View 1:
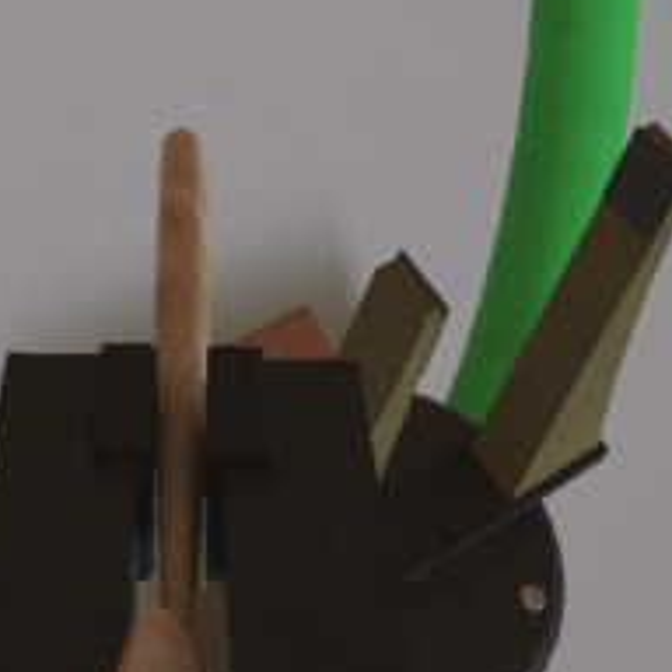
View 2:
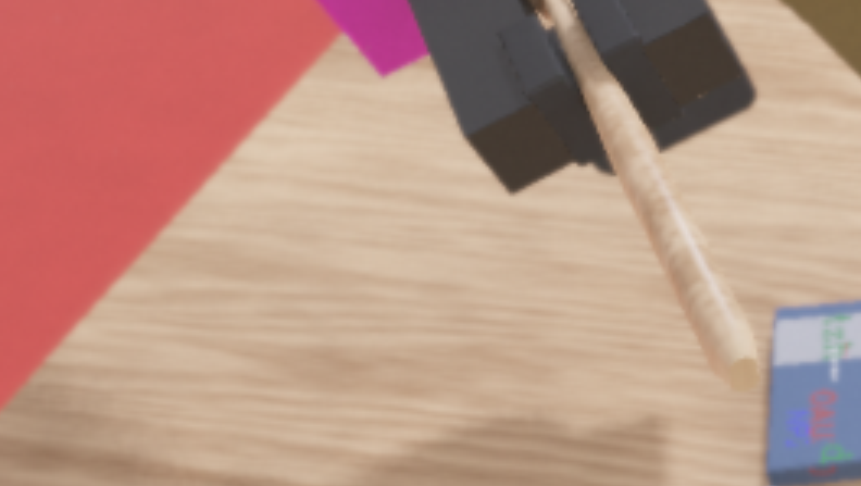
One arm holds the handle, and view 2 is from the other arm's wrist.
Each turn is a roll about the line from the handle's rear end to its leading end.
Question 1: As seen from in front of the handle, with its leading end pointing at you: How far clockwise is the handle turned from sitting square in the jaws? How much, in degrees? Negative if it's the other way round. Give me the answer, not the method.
15
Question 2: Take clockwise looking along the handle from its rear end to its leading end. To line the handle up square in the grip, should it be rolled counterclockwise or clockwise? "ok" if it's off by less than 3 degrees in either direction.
Clockwise
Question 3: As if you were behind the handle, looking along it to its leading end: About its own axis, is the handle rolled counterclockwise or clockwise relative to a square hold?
Counterclockwise
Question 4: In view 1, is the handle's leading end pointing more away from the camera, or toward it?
Away
